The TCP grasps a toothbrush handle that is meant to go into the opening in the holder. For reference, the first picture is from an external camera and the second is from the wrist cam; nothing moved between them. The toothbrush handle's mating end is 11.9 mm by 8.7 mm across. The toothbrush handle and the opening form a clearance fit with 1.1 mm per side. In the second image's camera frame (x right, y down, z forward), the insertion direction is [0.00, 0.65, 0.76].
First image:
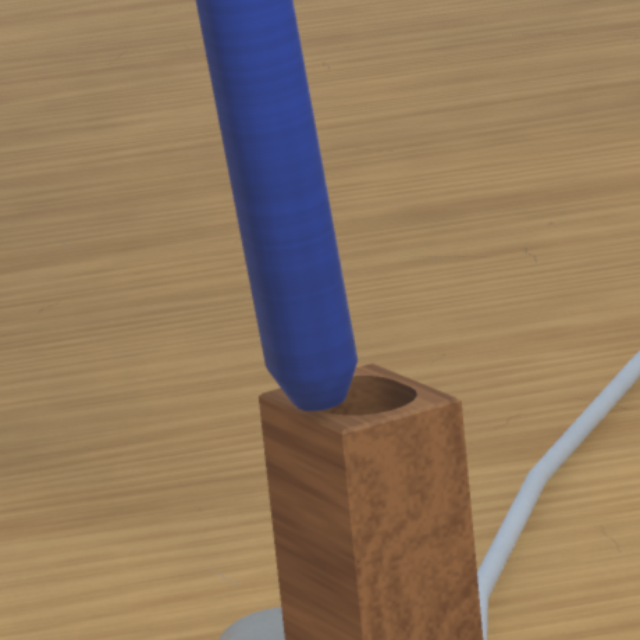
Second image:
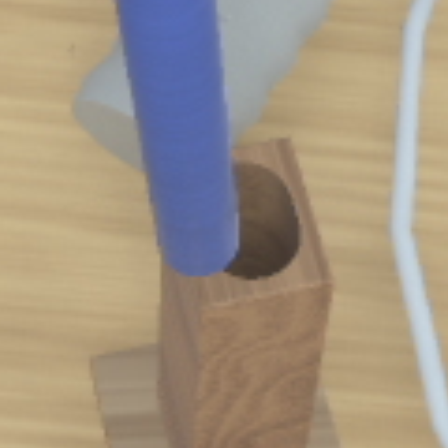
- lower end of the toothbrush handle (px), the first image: (318, 398)
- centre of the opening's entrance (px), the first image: (358, 395)
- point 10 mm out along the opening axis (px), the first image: (349, 304)
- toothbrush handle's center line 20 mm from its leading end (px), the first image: (284, 218)
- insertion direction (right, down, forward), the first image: [0.10, 0.96, 0.26]
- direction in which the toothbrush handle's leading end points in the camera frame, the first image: [0.18, 0.94, 0.30]
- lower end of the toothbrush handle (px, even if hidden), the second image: (199, 240)
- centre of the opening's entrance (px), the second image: (247, 219)
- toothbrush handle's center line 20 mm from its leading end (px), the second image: (187, 154)
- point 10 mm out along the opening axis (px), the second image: (251, 175)
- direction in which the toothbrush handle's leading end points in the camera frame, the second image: [0.09, 0.62, 0.78]
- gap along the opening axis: 1.5 mm
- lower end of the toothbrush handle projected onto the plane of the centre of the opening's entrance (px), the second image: (199, 246)
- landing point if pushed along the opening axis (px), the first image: (319, 412)

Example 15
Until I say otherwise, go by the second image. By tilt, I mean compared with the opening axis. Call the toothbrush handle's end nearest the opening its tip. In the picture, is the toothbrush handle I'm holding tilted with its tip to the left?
No

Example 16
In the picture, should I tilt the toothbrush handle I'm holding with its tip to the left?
Yes

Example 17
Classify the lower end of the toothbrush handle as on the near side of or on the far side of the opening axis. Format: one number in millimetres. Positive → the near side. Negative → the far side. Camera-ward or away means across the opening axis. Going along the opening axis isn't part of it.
3.7

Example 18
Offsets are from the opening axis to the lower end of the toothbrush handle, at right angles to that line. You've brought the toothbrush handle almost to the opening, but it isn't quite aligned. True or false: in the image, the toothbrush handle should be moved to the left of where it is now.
False

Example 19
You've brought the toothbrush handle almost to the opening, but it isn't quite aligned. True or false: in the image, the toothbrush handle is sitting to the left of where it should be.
True

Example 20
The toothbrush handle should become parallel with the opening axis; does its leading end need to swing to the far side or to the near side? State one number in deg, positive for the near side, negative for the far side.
2

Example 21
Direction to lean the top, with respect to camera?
Away from the camera.

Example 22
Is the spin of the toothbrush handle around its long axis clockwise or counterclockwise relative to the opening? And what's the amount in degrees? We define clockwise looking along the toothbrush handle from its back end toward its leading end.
11° clockwise

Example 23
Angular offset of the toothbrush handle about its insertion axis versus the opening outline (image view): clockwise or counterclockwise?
clockwise
